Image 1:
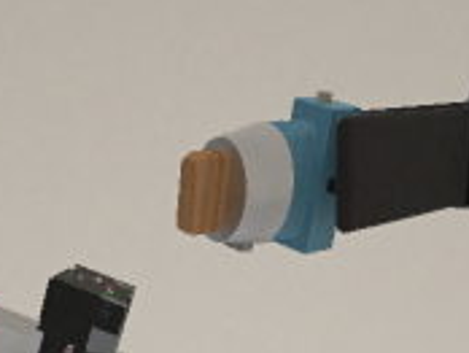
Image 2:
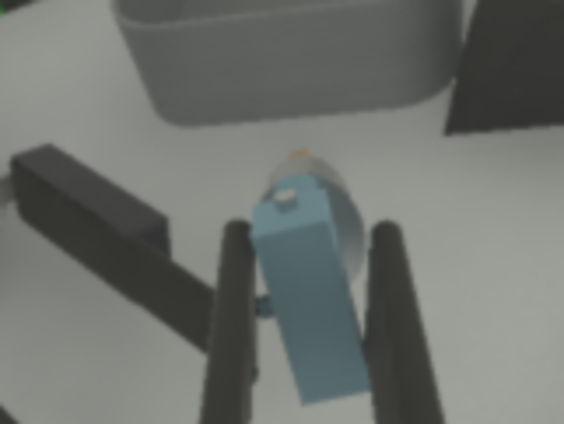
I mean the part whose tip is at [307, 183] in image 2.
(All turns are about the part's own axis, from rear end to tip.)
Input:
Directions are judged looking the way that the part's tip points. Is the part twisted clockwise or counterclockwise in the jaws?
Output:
Counterclockwise
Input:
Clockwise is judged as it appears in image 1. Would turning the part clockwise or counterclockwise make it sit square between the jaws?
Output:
Counterclockwise
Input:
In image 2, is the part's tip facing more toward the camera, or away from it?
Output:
Away
